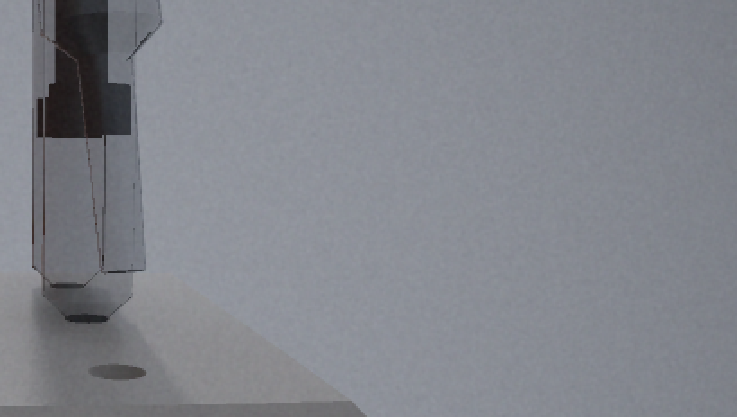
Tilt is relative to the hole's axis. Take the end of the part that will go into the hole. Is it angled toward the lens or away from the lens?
Toward the lens
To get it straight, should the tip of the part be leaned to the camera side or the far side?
Lean it 5° to the far side.
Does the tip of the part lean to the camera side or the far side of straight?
It leans to the camera side, by 5°.
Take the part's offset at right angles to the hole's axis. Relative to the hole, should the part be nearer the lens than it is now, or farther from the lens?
Farther
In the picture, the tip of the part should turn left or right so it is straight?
left
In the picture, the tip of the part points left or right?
right
